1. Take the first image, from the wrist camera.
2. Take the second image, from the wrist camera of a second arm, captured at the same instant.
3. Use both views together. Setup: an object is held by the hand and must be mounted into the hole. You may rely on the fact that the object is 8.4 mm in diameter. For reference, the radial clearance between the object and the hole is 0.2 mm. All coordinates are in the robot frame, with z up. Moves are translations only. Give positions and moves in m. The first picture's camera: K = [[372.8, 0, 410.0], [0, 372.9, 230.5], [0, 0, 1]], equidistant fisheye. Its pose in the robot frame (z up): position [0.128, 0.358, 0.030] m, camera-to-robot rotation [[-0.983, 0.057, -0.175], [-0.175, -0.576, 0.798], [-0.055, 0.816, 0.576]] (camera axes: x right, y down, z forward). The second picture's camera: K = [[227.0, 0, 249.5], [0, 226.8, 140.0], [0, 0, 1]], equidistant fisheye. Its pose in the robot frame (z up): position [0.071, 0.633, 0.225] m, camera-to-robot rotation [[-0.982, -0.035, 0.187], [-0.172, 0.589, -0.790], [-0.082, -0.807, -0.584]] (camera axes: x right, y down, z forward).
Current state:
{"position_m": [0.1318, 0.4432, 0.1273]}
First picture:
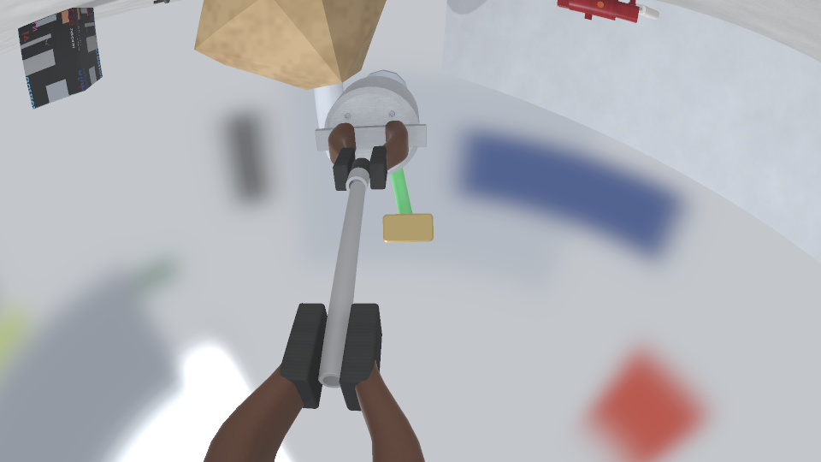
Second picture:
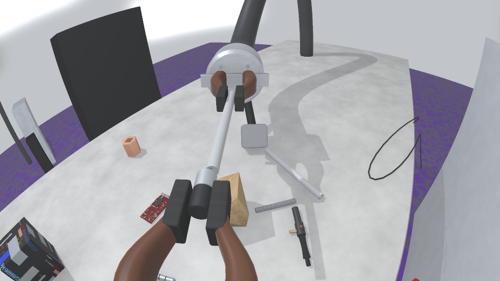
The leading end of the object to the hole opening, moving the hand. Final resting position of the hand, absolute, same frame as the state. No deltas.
[0.1322, 0.4512, 0.1305]
